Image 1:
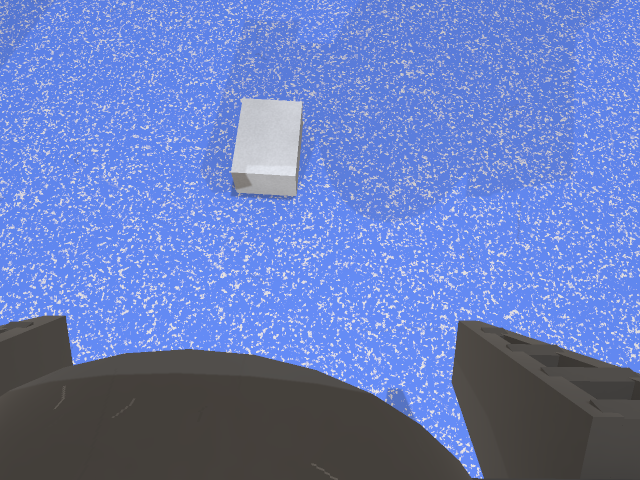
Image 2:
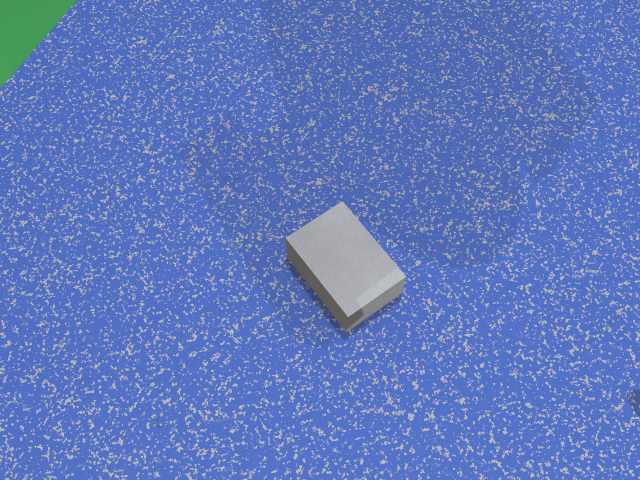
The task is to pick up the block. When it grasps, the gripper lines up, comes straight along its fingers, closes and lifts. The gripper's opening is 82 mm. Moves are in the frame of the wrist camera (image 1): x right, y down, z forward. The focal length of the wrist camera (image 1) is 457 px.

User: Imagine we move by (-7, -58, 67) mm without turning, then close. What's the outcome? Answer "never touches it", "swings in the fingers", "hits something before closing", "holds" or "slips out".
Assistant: holds

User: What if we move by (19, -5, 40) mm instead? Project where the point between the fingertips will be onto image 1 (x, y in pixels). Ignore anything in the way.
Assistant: (341, 302)

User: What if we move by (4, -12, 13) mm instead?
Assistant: (286, 287)

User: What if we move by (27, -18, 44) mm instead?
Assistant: (368, 258)
